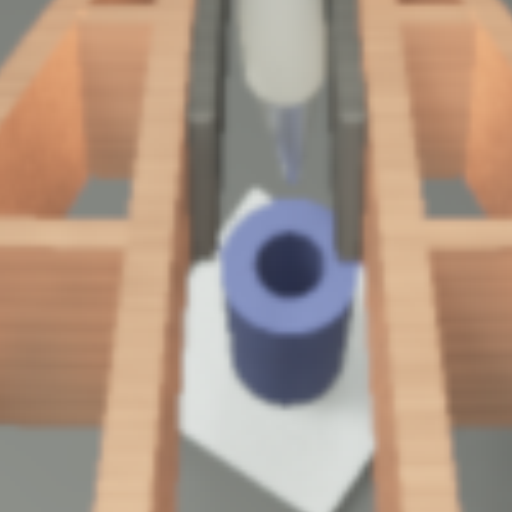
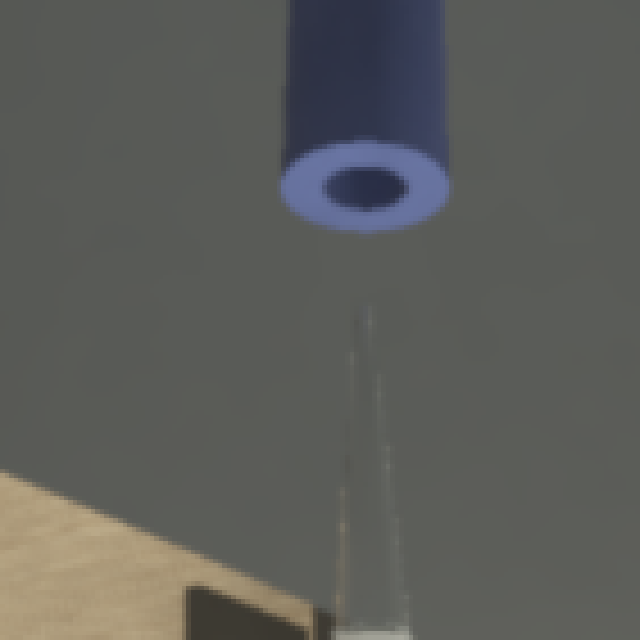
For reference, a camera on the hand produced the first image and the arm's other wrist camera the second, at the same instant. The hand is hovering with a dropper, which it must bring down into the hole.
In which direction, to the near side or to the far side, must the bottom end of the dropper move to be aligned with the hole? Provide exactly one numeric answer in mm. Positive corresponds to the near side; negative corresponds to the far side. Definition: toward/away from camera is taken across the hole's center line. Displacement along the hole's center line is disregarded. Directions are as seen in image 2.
7.6
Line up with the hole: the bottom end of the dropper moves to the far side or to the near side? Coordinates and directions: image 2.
near side
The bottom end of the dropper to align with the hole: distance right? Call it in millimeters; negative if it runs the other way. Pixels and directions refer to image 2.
0.2
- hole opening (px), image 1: (289, 265)
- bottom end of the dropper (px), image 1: (292, 178)
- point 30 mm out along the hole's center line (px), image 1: (291, 185)
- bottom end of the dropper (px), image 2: (362, 309)
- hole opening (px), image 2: (365, 188)
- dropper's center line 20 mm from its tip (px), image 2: (367, 478)
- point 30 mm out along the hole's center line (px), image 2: (364, 448)
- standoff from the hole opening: 10.5 mm
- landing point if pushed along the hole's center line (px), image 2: (363, 226)
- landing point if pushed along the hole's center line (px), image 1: (292, 205)
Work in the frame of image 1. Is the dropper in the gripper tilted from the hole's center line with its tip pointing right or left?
right
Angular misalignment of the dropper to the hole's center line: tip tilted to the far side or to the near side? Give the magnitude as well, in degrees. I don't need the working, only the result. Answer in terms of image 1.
far side, 2.6 degrees
